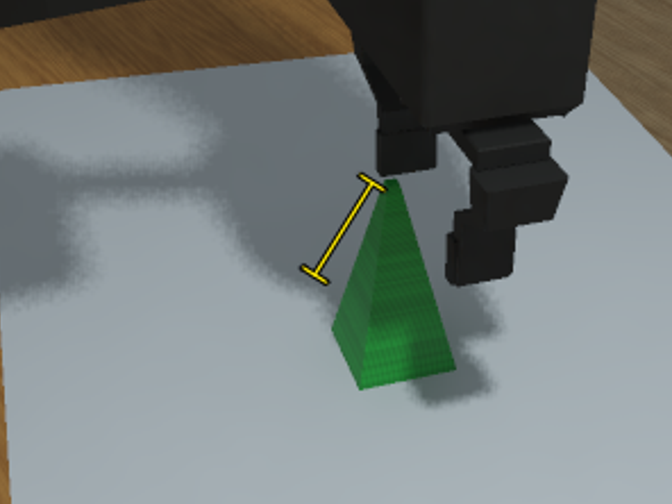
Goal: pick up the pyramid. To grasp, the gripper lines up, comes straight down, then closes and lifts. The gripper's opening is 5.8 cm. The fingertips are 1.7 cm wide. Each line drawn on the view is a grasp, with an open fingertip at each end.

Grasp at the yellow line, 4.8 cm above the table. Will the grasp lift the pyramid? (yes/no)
no
